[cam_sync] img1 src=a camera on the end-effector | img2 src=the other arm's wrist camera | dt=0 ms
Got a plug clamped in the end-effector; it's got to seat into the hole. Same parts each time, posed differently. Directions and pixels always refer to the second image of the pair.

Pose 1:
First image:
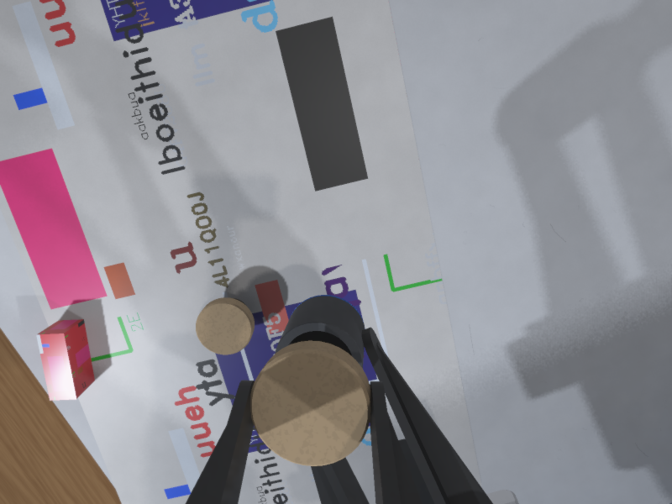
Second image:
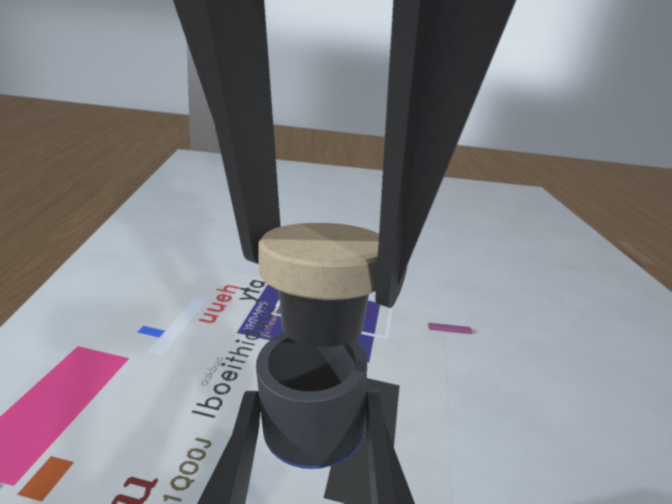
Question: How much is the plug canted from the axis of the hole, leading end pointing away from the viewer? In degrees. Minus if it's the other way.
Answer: -8

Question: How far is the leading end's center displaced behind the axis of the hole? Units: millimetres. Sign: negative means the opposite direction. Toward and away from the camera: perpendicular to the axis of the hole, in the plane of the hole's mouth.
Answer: 0.7

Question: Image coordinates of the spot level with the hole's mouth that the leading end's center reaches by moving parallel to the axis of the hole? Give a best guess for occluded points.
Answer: [323, 357]

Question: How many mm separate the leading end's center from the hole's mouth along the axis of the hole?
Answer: 13.9 mm

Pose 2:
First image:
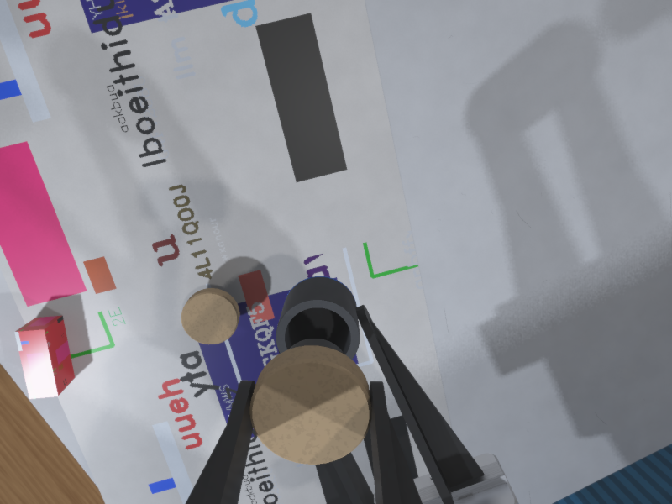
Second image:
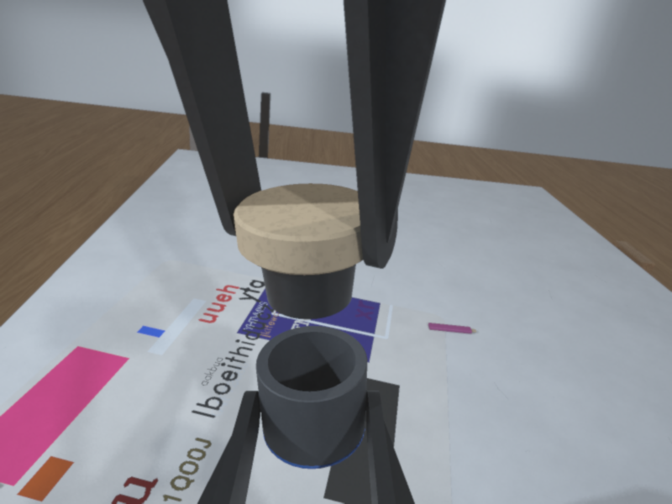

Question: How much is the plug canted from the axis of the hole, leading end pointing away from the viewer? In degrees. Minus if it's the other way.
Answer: 0

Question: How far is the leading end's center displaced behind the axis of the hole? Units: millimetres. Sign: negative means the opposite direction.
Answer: 0.0

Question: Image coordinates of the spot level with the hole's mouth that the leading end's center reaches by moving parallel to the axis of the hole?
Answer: [311, 359]

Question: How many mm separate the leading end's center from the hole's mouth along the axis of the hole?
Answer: 27.1 mm

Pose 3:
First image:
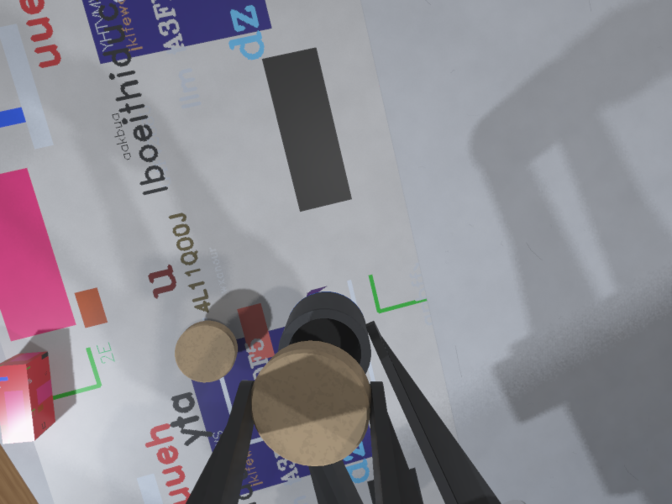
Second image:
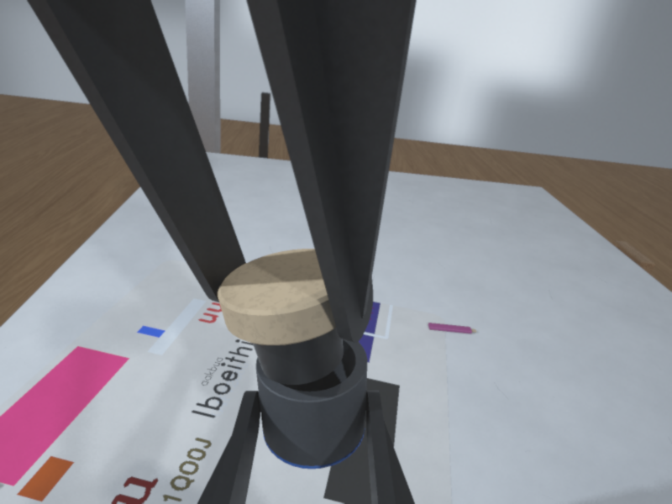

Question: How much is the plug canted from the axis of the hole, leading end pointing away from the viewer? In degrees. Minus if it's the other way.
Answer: -5

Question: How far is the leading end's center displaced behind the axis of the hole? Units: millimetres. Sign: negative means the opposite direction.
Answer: -5.9

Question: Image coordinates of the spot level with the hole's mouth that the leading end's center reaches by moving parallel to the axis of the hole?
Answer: [303, 371]

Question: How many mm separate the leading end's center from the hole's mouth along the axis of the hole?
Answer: 6.3 mm

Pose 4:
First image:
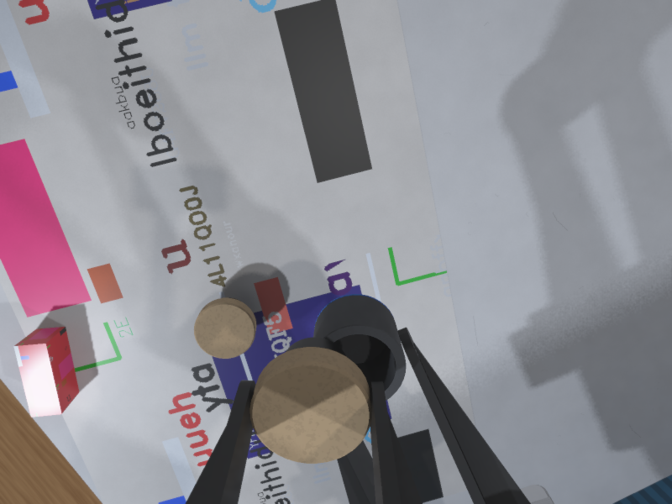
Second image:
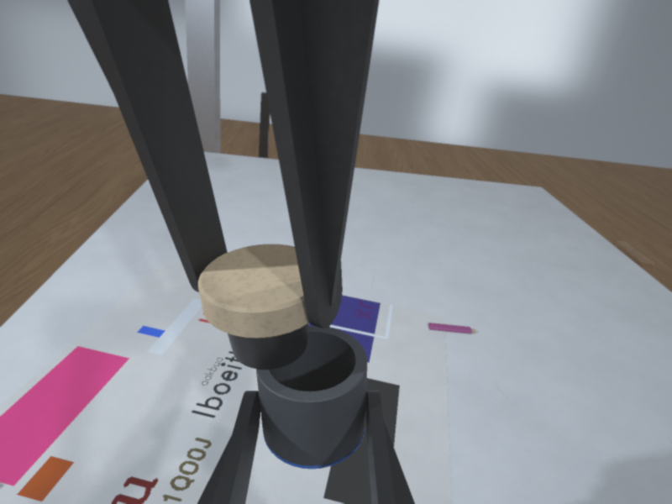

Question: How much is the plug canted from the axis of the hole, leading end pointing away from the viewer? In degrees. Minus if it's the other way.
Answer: 1

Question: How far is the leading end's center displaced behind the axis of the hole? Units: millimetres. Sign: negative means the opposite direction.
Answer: 10.0

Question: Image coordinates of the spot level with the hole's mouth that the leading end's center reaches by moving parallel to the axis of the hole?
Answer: [270, 344]

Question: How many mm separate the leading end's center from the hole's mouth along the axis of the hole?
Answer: 0.5 mm
